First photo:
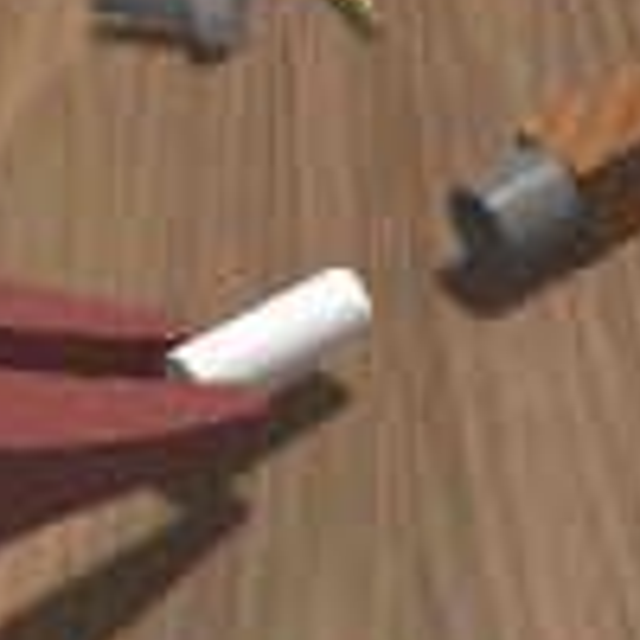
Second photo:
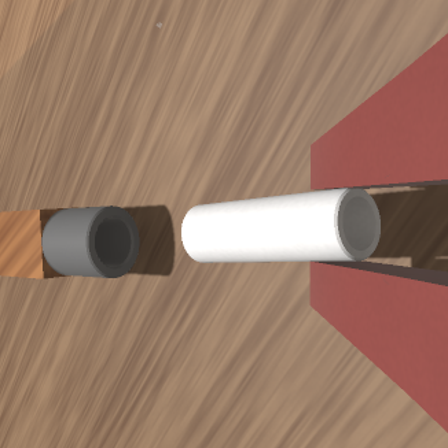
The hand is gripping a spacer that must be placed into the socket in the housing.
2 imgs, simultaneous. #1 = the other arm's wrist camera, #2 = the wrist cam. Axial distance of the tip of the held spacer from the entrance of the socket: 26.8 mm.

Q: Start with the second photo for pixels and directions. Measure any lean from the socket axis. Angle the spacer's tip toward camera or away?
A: toward
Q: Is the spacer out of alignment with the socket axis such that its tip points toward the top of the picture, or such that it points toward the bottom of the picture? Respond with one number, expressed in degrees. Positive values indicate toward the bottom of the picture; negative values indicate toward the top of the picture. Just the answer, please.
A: +2
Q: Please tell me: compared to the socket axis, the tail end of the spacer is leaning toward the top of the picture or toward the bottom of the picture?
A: up
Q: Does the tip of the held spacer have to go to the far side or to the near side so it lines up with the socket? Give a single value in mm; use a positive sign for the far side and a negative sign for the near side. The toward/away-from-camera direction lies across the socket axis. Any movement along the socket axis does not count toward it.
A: +3.3
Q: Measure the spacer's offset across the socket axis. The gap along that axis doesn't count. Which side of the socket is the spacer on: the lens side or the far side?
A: the lens side
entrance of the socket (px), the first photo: (478,231)
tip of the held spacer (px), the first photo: (350,299)
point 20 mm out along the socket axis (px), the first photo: (380,287)
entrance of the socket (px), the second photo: (114,242)
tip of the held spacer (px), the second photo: (203,233)
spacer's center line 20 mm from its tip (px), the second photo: (298,227)
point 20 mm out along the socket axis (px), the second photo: (186,242)
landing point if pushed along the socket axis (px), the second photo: (103,234)
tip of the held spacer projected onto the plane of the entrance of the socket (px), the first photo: (484,221)
